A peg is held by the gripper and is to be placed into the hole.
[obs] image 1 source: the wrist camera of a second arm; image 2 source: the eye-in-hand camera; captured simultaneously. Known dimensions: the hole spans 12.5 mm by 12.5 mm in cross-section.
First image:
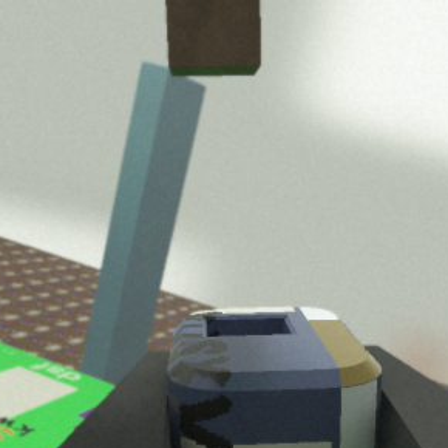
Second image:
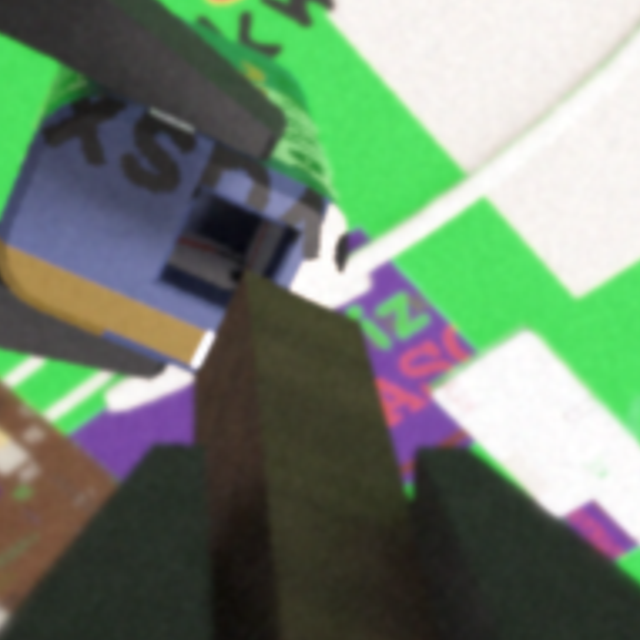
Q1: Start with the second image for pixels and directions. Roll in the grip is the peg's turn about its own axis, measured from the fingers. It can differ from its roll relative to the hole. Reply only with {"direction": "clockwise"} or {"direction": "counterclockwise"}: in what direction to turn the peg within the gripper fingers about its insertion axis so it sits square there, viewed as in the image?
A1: {"direction": "counterclockwise"}

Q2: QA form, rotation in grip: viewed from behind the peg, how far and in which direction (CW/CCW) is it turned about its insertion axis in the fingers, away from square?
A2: 24° CW

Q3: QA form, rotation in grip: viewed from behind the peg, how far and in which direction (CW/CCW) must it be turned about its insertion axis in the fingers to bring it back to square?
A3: 24° CCW

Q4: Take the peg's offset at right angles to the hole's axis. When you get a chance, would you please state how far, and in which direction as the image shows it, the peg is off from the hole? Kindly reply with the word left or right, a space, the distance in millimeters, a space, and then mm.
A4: right 4.2 mm

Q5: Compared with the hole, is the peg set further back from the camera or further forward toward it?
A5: Further forward

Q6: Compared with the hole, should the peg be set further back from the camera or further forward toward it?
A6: Further back

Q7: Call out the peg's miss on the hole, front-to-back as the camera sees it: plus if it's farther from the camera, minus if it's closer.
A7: -2.2 mm
